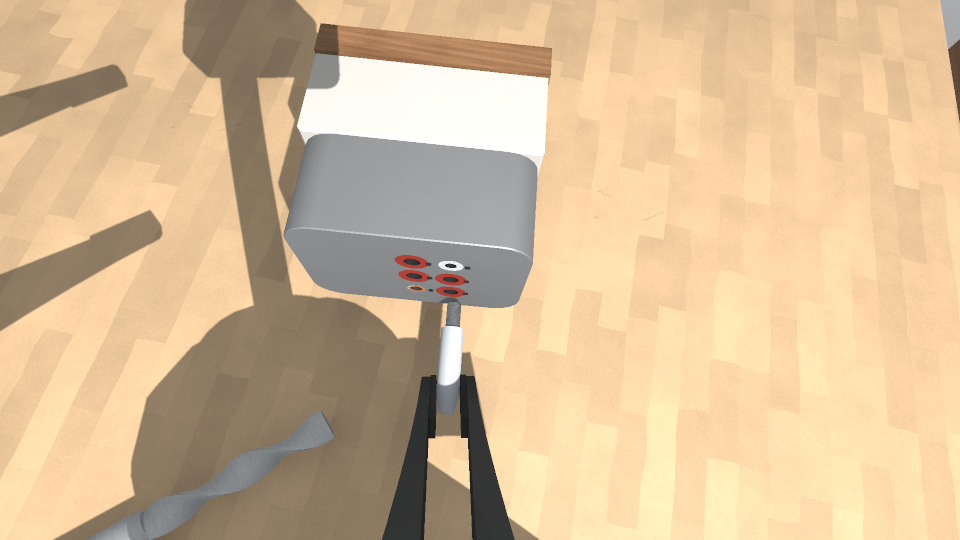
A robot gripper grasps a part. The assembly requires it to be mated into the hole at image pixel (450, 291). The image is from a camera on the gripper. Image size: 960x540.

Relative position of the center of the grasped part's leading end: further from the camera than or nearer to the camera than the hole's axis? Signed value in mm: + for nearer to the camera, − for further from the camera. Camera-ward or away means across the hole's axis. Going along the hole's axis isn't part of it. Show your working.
Tip at (454, 302), hole at (450, 291)
Gap along the axis ≈ 2.0 mm
Pushed straight in, it lands at (455, 297)
Its miss has a component of 4.8 px further from the camera
Scale that way ≈ 0.83 px/mm
Offset = 4.8 / 0.83 = 5.8 mm
Answer: -5.8
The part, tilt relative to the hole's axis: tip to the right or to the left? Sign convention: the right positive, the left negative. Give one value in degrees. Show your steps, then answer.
Tip at (454, 302)
30 mm back along its center line: (448, 378)
If it were straight, that would be at (446, 378)
The difference has a component of 2.6 px to the right
At about 2.68 px/mm, that's 2.6 / 2.68 = 1.0 mm
Its rear end leans asin(1.0 / 30) = 2° that way, so its tip points to the left
Answer: -2
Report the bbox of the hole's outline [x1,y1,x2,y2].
[443, 289, 458, 294]
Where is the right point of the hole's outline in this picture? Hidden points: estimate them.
(458, 292)
